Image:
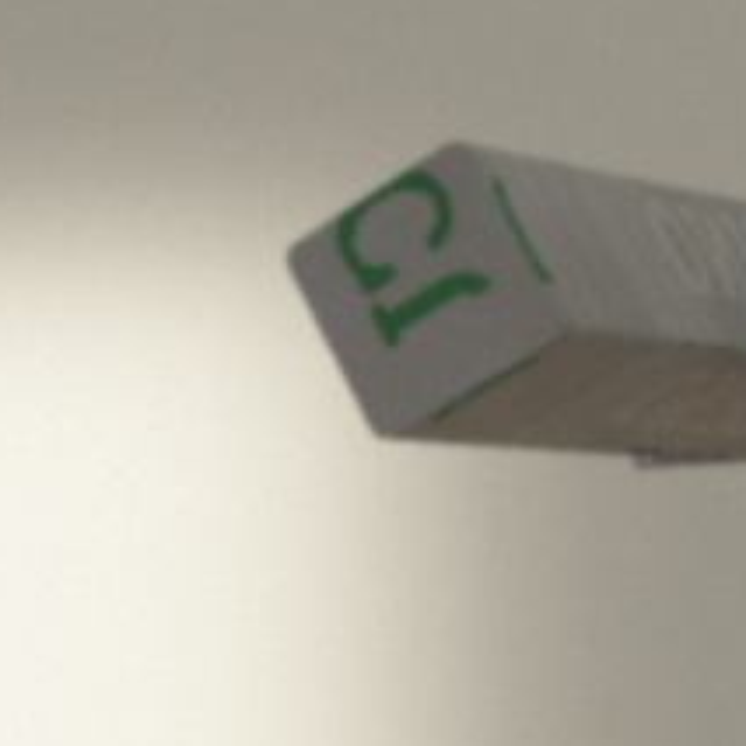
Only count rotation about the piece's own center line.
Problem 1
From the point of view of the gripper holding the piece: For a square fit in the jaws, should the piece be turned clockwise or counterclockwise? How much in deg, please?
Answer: counterclockwise, 25°

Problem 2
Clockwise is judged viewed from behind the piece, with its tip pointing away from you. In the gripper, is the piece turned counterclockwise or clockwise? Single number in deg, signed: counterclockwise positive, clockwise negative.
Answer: -25
